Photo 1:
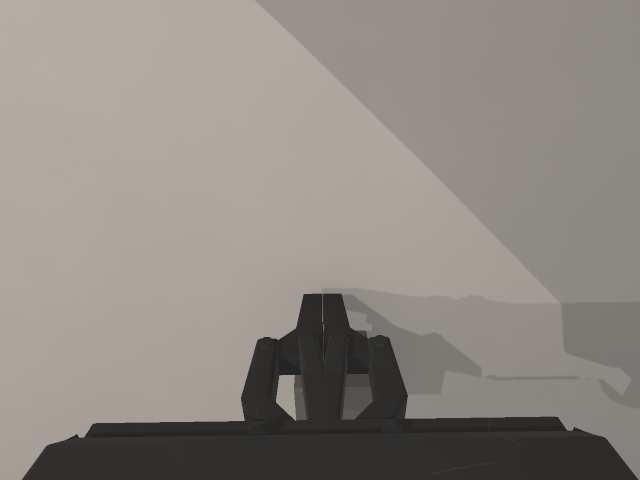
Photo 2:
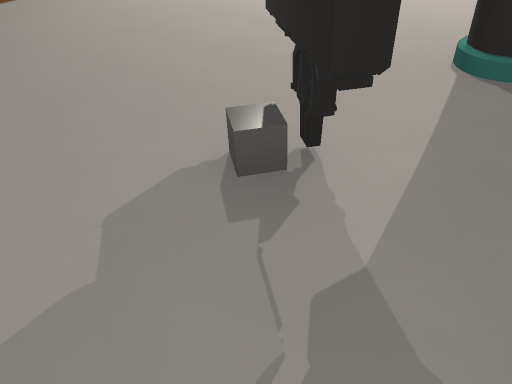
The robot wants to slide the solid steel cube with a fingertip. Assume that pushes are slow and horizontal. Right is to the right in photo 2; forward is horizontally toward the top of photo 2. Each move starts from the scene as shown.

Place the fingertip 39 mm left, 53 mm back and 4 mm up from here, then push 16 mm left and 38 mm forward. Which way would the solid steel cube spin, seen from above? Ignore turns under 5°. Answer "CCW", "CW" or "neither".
CW

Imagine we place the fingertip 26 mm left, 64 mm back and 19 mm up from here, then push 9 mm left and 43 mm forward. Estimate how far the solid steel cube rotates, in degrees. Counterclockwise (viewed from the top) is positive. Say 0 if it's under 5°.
0

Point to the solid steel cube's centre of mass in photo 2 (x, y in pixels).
(256, 138)

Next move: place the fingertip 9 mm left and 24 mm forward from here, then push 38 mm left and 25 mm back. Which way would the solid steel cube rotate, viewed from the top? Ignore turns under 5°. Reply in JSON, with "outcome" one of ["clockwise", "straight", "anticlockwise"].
{"outcome": "anticlockwise"}

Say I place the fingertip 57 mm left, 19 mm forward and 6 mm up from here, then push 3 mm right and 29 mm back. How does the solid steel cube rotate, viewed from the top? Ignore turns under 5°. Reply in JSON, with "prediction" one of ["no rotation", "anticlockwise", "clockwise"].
{"prediction": "anticlockwise"}

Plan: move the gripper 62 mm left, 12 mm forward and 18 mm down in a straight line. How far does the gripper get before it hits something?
About 16 mm

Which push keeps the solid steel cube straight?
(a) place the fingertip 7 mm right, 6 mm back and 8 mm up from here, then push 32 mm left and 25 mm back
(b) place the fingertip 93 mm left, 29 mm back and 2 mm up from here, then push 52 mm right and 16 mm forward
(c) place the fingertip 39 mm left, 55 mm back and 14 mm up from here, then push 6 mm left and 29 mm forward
(b)
